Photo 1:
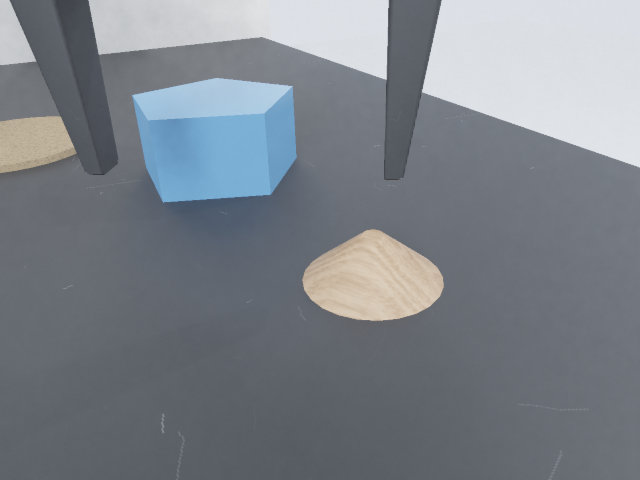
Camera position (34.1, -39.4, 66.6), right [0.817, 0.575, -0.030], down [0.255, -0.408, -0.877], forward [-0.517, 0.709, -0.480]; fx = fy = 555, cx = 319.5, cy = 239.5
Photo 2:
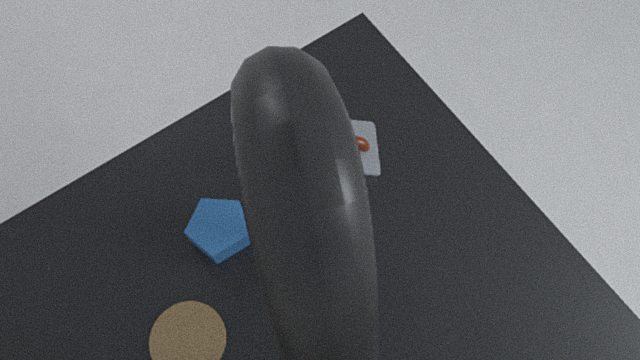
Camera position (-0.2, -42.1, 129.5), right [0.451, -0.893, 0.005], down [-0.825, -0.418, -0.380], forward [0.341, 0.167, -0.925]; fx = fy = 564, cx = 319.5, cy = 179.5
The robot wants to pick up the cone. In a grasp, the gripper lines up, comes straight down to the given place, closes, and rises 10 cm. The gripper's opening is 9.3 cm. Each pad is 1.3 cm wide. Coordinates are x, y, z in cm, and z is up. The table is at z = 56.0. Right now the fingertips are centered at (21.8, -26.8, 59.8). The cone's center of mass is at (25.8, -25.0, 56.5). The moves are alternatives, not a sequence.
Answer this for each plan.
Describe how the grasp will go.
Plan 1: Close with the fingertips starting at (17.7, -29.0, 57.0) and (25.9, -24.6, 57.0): A finger hits the cone on the way in.
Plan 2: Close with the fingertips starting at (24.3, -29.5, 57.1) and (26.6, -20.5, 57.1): It slips out of the fingers as they lift.
